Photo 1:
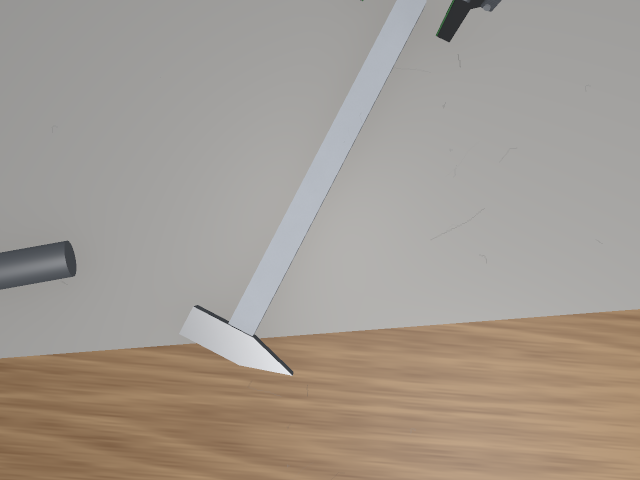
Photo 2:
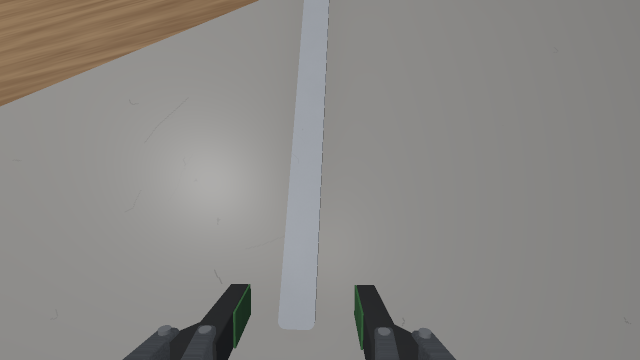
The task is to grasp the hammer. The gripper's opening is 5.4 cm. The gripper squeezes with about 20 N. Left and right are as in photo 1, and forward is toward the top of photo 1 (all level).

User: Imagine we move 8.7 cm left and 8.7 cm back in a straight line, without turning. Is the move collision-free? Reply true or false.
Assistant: false
